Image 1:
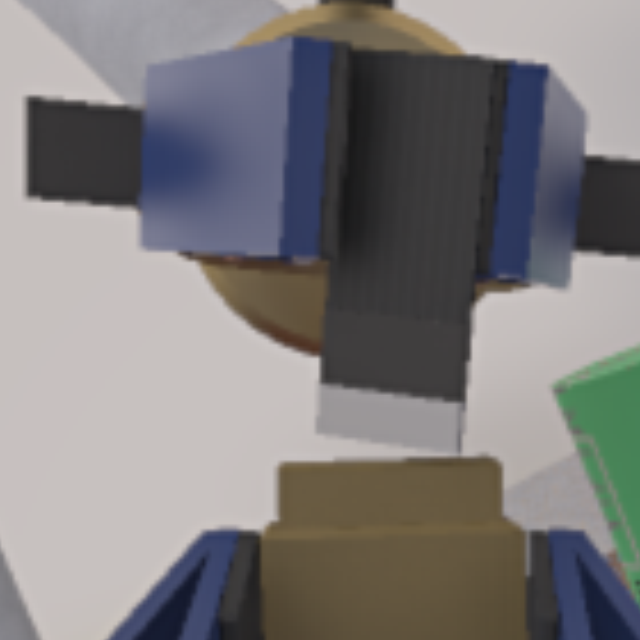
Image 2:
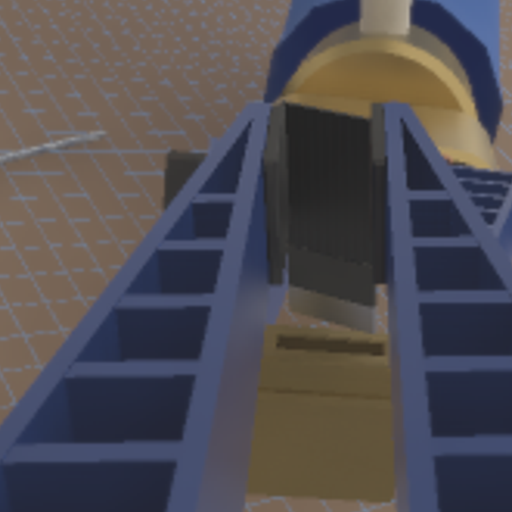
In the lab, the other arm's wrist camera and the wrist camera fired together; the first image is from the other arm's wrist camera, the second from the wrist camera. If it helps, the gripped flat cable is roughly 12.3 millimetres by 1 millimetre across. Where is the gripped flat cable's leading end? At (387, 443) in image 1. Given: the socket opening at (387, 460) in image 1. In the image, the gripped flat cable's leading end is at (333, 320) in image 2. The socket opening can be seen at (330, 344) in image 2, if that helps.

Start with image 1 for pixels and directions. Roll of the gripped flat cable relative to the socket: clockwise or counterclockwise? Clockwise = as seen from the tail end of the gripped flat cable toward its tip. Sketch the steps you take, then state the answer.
Across its tip, its midline runs from (318, 433) to (458, 454)
Matched to the socket, that would run from (309, 437) to (463, 450)
So it's rolled about 27° clockwise
Answer: Clockwise
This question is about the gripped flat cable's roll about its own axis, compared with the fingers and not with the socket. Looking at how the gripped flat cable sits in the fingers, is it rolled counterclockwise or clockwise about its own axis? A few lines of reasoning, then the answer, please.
Across its tip, its midline runs from (318, 433) to (458, 454)
Square in the fingers, that would run from (309, 437) to (463, 450)
So it's rolled about 27° clockwise
Answer: Clockwise
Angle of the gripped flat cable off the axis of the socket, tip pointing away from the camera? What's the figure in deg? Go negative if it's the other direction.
6
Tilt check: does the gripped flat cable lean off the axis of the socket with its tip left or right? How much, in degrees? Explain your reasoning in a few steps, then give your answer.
Tip at (387, 443)
20 mm back along its center line: (408, 183)
If it were straight, that would be at (377, 183)
The difference has a component of 30.2 px right
At about 12.97 px/mm, that's 30.2 / 12.97 = 2.3 mm
Its tail end leans asin(2.3 / 20) = 7° that way, so its tip points left
Answer: Left, 7°
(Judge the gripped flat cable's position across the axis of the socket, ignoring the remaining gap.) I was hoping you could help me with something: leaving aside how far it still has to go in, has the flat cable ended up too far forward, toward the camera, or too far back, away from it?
forward
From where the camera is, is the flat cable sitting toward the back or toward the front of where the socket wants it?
front
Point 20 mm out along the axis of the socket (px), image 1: (378, 207)
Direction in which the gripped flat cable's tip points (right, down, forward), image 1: [-0.10, 0.96, 0.27]
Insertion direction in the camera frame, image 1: [0.03, 0.98, 0.18]
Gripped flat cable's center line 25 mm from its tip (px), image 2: (328, 144)
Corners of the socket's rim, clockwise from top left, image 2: (277, 334), (383, 341), (384, 354), (276, 346)
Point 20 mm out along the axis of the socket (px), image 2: (345, 216)
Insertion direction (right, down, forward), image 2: [-0.12, 0.83, 0.55]
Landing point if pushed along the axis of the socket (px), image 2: (332, 329)
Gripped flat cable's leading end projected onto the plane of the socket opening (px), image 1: (387, 461)
